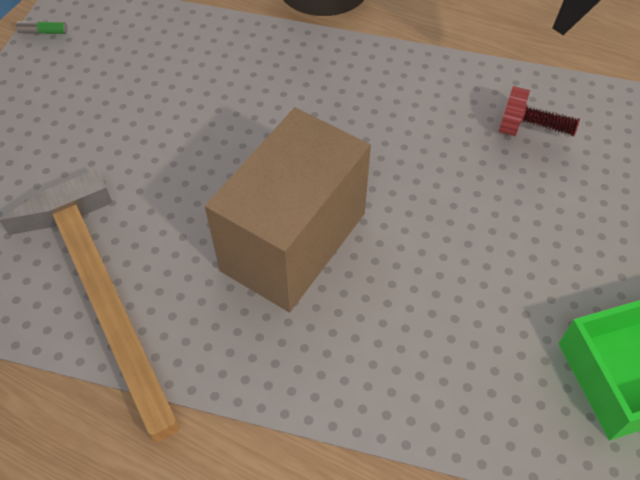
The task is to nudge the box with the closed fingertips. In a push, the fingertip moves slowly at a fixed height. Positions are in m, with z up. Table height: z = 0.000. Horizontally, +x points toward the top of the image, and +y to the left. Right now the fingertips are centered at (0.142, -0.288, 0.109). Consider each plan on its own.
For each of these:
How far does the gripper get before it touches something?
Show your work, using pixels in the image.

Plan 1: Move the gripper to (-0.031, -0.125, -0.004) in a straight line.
Path of the gripper's tip: (560, 27) to (330, 319)
Height above the table: 0.109 m to -0.004 m
After 0.246 m, the body of the gripper hits the box at (234, 186).
Answer: About 0.246 m

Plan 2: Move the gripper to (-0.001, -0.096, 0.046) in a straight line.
Path of the gripper's tip: (560, 27) to (286, 245)
Height above the table: 0.109 m to 0.046 m
After 0.187 m, a finger hits the box at (346, 190).
Answer: About 0.187 m
